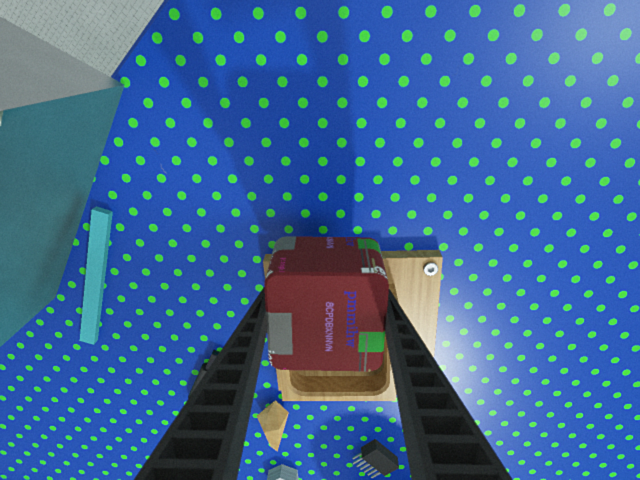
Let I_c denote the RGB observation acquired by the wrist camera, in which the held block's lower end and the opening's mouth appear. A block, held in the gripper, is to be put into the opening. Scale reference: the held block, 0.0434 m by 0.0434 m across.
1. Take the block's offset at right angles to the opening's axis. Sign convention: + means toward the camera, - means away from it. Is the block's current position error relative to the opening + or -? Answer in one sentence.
The error is +.
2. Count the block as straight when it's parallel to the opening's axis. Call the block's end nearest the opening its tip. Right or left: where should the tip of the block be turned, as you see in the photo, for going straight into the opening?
right
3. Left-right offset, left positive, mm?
5.9 mm
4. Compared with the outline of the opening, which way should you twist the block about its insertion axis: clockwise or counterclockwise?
Twist it counterclockwise.
